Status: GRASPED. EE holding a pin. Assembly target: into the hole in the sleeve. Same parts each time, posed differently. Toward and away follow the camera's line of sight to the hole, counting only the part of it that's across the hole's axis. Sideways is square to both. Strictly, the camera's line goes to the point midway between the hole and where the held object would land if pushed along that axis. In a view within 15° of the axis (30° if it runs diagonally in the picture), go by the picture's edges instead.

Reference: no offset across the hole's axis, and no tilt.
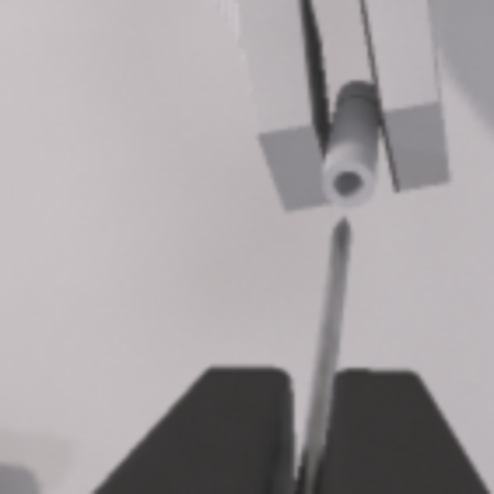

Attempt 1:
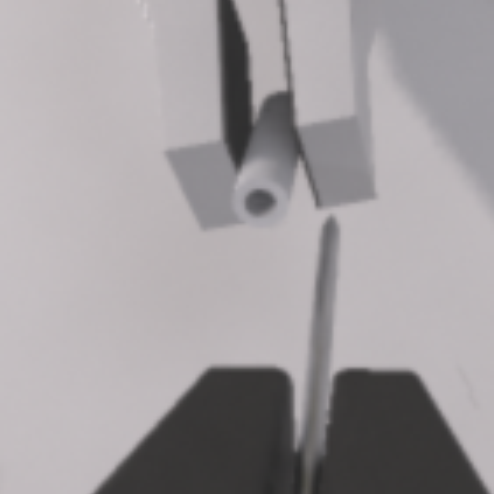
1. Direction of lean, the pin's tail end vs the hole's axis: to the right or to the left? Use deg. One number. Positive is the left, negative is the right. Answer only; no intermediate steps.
-1

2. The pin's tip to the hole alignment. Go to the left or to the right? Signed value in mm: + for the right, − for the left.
-9

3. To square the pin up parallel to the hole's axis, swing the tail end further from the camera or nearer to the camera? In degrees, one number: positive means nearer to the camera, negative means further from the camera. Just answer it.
0

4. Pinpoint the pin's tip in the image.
(331, 214)

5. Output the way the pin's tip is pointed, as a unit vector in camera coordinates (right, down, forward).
[0.01, -0.36, 0.93]

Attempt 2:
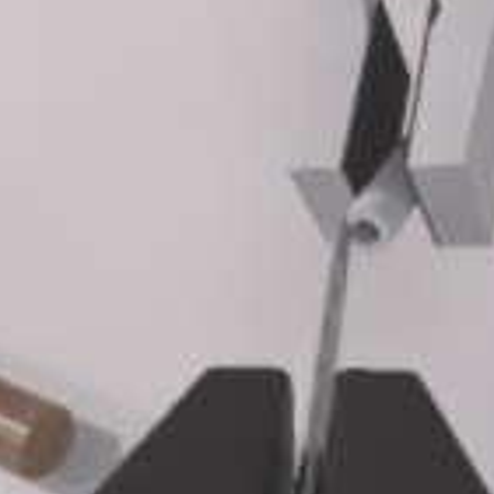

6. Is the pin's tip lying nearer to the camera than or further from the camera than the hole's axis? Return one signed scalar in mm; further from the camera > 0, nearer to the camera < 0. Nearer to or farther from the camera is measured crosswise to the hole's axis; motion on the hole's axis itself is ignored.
-5

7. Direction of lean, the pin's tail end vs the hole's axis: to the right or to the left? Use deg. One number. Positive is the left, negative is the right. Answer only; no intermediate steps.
-16

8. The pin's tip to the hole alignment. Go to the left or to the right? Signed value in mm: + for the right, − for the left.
4

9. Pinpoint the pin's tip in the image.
(344, 216)

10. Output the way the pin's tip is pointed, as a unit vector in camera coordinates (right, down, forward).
[0.04, -0.36, 0.93]

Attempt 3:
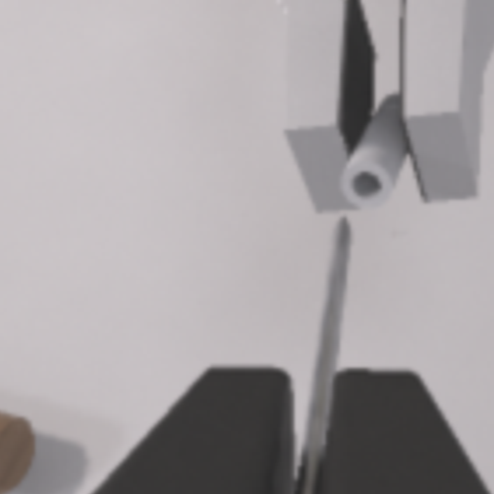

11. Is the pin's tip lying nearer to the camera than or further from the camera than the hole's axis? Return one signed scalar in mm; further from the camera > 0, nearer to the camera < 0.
-2

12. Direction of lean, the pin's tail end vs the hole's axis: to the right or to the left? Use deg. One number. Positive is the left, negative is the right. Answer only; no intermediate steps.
-10

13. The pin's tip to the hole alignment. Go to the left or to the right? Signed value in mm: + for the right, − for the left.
1

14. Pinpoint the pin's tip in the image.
(344, 216)

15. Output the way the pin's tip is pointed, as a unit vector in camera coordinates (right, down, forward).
[0.04, -0.36, 0.93]

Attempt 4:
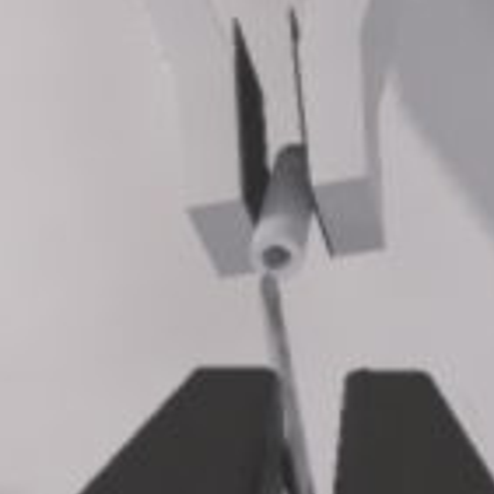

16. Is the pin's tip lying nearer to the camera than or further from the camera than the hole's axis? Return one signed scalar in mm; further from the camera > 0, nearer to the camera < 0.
-2

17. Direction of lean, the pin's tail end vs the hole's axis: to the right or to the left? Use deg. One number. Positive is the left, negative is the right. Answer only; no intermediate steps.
-9

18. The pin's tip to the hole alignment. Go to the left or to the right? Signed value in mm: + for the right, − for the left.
1

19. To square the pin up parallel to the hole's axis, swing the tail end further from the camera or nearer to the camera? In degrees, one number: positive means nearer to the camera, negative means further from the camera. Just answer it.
-14

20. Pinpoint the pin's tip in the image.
(266, 273)

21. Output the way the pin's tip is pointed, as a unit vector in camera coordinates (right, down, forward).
[-0.17, -0.17, 0.97]

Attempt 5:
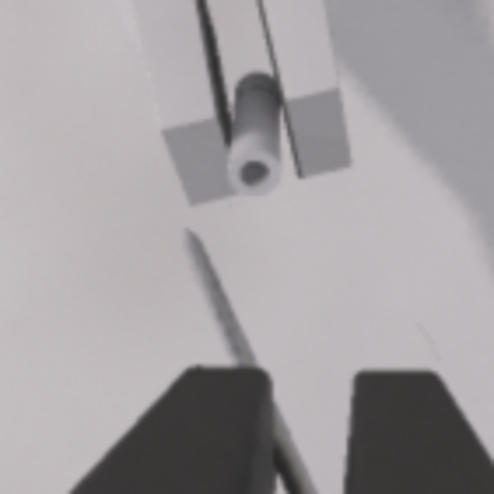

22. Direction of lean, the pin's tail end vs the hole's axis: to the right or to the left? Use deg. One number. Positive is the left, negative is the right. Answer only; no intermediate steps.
-17

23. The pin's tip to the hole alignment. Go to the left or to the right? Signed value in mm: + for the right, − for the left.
8

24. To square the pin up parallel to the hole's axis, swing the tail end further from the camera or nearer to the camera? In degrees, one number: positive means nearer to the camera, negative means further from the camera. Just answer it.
-3

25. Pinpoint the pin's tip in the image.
(185, 229)

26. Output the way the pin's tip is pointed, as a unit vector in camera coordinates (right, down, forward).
[-0.38, -0.33, 0.86]
